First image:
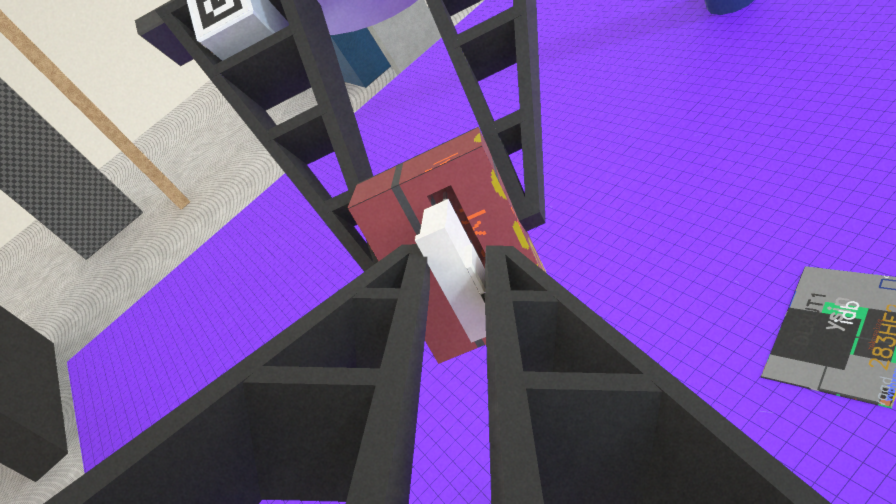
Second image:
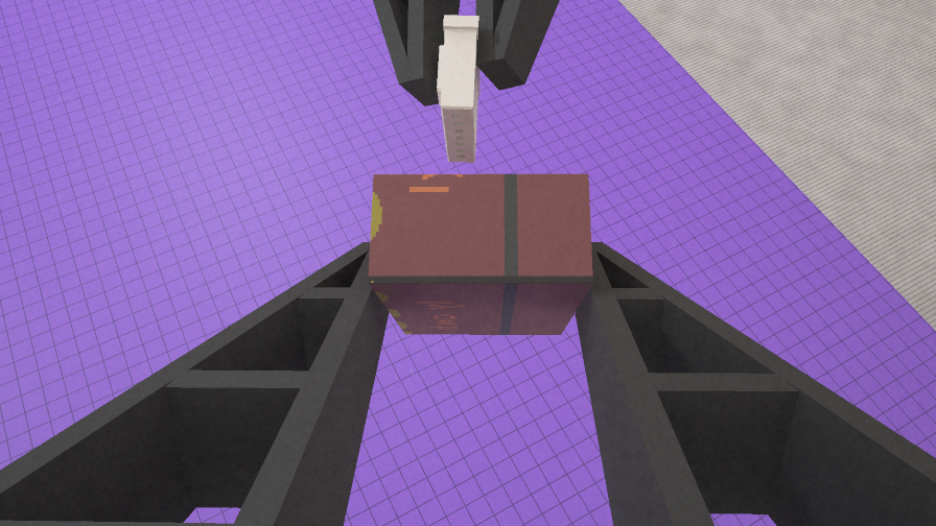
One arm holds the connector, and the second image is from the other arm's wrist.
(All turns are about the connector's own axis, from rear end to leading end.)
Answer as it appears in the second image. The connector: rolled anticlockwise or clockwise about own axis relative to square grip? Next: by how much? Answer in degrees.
clockwise, 26°
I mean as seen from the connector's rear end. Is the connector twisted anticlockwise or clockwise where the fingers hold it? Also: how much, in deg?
anticlockwise, 26°
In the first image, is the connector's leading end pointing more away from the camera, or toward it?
away
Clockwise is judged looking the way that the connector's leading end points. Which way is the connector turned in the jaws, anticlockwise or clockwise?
anticlockwise
